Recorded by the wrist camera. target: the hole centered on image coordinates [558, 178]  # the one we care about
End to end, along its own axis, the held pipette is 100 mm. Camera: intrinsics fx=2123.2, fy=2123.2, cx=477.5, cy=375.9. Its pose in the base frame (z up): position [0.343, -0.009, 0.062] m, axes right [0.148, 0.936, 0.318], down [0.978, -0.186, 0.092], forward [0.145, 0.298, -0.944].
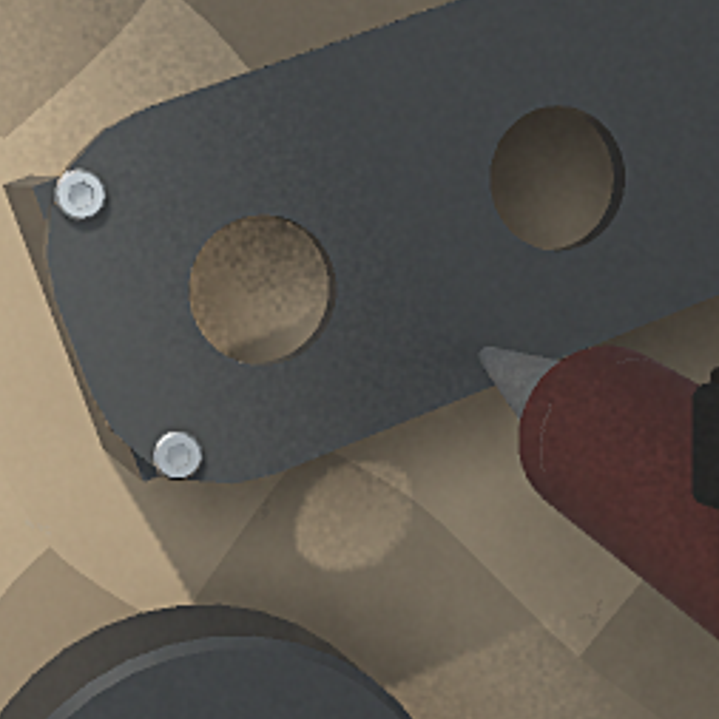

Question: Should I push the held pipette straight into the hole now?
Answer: No. Tilt the held pipette's tail end 8° up in the image, pivoting on its tip. Move the held pipette 1.9 cm up in the image and 0.6 cm away from the camera. Then guide it straight in.
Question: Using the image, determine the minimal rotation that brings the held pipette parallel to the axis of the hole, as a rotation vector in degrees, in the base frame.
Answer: [-1, -8, 0]
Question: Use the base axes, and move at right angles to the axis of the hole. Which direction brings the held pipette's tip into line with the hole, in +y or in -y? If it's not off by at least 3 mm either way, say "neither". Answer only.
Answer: +y
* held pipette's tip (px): (488, 356)
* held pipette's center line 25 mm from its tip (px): (579, 417)
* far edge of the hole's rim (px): (624, 188)
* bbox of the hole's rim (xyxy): [489, 105, 625, 250]
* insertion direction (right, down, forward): [-0.32, -0.09, 0.94]
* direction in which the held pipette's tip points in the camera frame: [-0.32, -0.22, 0.92]
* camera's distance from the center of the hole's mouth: 21.6 cm
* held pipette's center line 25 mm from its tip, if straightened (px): (580, 380)
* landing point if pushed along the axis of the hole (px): (478, 353)
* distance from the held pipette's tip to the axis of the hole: 2.0 cm
